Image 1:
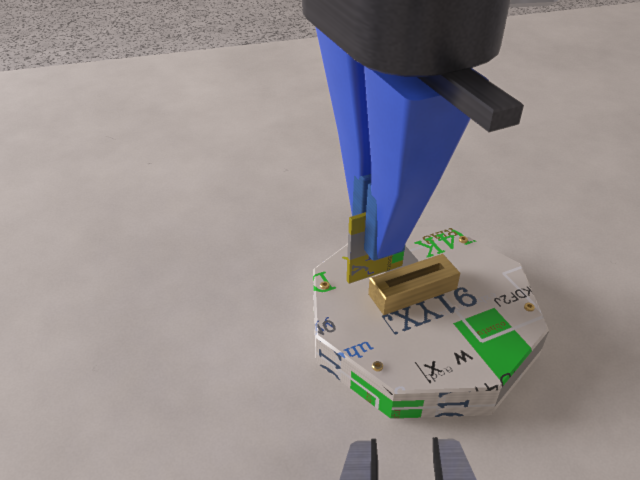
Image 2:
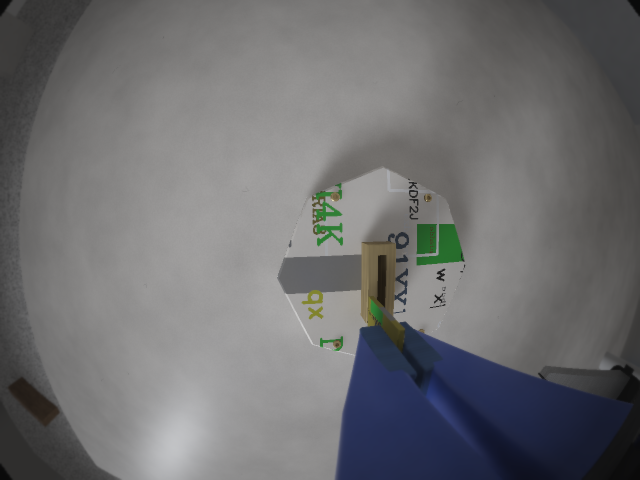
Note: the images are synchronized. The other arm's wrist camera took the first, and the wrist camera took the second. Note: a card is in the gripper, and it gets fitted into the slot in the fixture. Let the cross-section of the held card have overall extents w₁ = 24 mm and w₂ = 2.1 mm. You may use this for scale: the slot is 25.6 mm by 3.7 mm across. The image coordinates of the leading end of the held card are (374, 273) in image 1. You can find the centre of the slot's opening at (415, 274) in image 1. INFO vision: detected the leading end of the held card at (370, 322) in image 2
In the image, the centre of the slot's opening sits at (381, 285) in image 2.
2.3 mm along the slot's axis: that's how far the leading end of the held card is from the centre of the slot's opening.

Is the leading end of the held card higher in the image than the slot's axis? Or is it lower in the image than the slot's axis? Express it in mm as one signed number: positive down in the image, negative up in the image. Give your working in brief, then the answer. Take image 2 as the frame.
Leading end at (370, 322), slot at (381, 285)
Gap along the axis ≈ 2.3 mm
Pushed straight in, it lands at (368, 320)
Its miss has a component of 34.4 px down in the image
Scale that way ≈ 2.19 px/mm
Offset = 34.4 / 2.19 = 15.7 mm
=> 15.7

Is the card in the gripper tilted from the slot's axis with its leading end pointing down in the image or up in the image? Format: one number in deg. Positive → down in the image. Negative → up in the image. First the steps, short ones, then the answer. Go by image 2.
Leading end at (370, 322)
10 mm back along its center line: (377, 332)
If it were straight, that would be at (377, 332)
The difference has a component of 0.0 px up in the image
At about 2.25 px/mm, that's 0.0 / 2.25 = 0.0 mm
Its rear end leans asin(0.0 / 10) = 0° that way
=> 0

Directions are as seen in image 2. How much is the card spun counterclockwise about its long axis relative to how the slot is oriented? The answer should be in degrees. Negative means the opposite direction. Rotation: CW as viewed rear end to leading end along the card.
0
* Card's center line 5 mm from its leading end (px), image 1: (375, 264)
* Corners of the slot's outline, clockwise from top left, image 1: (385, 281), (439, 262), (444, 268), (389, 287)
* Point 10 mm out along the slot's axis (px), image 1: (418, 256)
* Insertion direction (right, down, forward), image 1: [0.00, 0.75, 0.66]
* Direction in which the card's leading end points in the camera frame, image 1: [0.00, 0.75, 0.66]
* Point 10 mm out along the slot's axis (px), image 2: (390, 292)
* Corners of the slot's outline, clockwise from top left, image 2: (378, 255), (386, 254), (384, 312), (376, 313)
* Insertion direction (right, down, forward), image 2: [-0.09, -0.10, 0.99]
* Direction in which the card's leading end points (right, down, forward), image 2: [-0.09, -0.10, 0.99]
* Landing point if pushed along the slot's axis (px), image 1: (374, 277)
